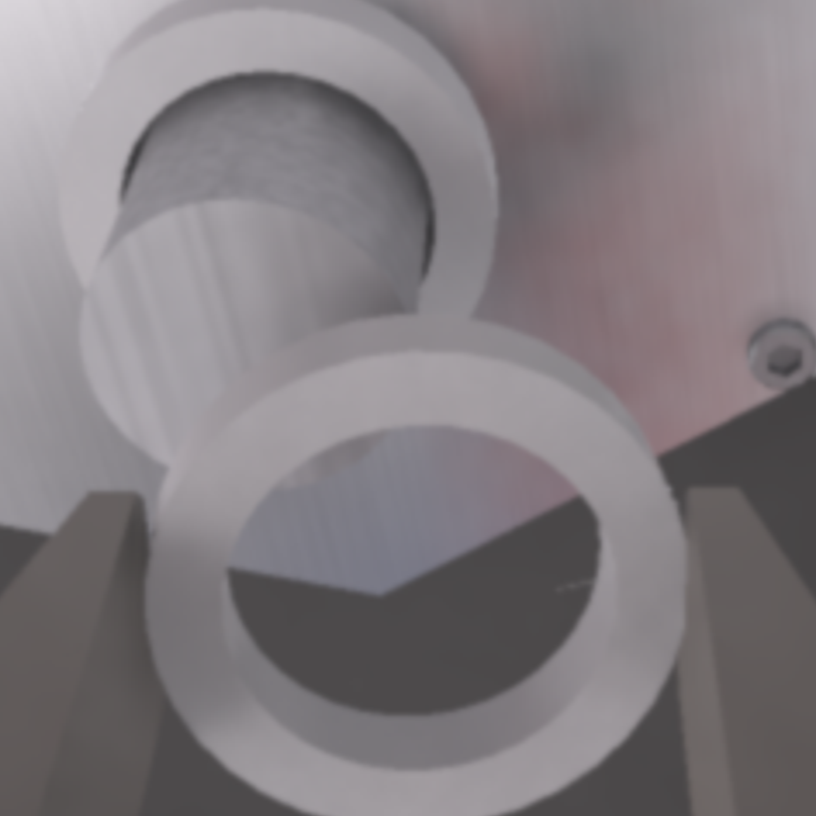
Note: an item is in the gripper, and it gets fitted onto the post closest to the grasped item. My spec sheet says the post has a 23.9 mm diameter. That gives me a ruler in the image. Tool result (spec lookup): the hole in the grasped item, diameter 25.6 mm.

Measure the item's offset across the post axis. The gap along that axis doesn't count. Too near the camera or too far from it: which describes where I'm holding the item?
Too far from it.
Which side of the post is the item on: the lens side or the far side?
the far side
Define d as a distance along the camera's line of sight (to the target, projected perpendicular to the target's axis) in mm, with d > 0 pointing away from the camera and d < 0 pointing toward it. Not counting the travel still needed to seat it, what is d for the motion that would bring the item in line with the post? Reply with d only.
-5
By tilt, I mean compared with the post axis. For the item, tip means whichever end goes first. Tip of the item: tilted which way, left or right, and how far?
4.8° to the left
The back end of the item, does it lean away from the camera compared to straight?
No
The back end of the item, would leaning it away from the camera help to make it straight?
Yes
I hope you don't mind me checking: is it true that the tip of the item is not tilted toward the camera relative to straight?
Yes
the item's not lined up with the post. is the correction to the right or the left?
to the left
